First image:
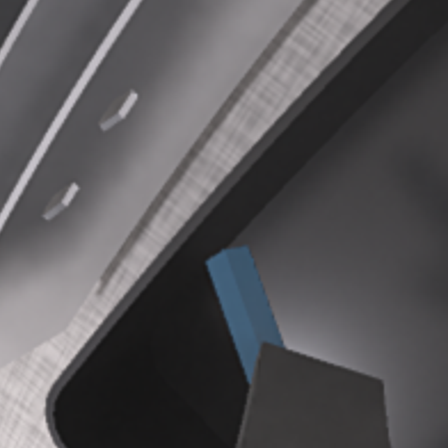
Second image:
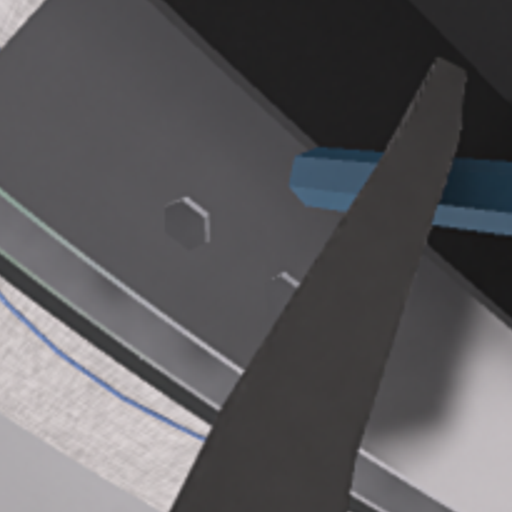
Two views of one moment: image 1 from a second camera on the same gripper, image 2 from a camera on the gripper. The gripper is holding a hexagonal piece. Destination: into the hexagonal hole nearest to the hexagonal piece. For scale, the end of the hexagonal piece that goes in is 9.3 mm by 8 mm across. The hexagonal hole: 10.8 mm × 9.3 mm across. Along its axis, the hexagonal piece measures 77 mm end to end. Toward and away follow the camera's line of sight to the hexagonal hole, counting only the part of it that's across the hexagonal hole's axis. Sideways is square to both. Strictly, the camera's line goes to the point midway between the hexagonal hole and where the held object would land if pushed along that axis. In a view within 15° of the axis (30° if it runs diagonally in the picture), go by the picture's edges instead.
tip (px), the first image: (228, 255)
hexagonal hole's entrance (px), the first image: (118, 110)
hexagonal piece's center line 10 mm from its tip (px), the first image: (246, 305)
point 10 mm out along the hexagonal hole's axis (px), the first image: (153, 142)
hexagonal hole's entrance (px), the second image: (187, 223)
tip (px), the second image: (310, 176)
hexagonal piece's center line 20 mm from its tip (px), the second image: (400, 186)
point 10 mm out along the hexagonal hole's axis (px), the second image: (213, 202)
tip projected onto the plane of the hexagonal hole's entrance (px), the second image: (199, 255)
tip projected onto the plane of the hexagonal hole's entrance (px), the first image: (94, 132)

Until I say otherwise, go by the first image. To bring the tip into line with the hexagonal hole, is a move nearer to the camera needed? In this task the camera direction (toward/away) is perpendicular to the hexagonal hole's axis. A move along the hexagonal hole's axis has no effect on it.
no

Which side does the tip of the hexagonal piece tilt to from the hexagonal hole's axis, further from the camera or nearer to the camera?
further

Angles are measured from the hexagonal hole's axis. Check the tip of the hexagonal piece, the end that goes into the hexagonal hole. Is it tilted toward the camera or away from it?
Away from it

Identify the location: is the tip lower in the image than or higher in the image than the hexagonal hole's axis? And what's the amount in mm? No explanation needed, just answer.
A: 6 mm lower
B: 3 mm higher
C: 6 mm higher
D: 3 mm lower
A

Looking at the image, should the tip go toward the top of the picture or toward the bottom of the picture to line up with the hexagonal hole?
up

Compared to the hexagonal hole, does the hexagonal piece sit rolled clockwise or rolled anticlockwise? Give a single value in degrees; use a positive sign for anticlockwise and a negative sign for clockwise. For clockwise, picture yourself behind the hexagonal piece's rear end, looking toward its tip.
0

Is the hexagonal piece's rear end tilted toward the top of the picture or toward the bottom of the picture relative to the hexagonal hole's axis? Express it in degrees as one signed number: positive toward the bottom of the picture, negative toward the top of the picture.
26

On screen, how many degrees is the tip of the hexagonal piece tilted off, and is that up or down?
26°, up

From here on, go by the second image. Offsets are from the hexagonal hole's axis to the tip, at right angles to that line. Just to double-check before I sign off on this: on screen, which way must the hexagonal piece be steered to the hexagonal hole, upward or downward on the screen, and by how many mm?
Upward, 6 mm
